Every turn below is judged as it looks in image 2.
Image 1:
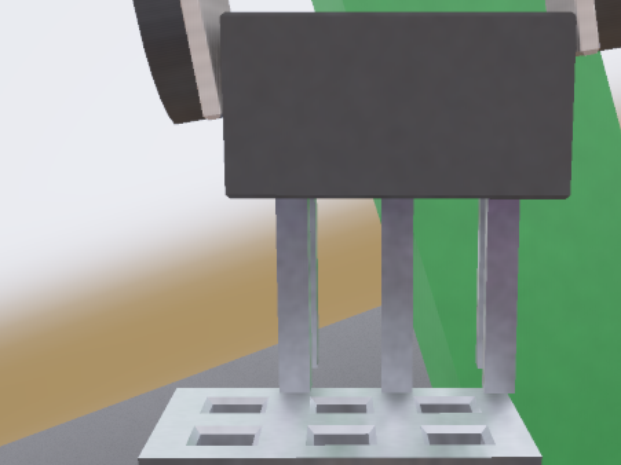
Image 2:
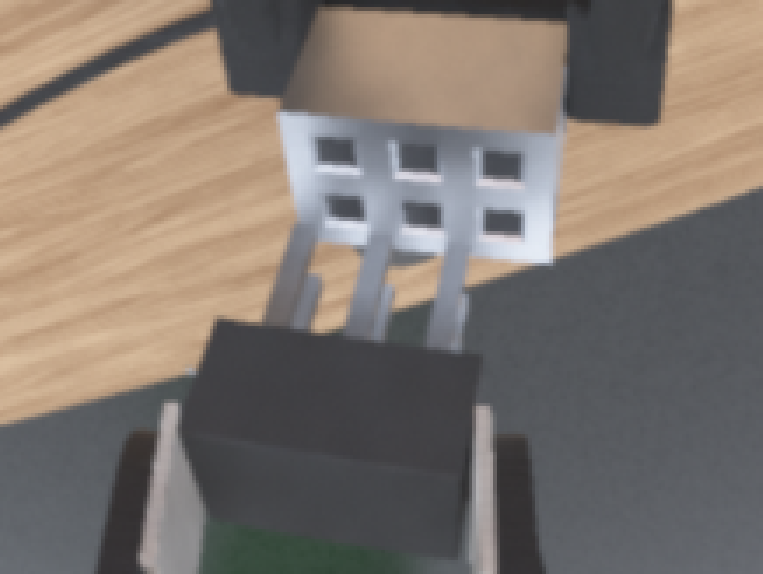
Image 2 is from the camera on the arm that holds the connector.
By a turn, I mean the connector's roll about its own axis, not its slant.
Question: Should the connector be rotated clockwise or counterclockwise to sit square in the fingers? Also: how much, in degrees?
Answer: 0°
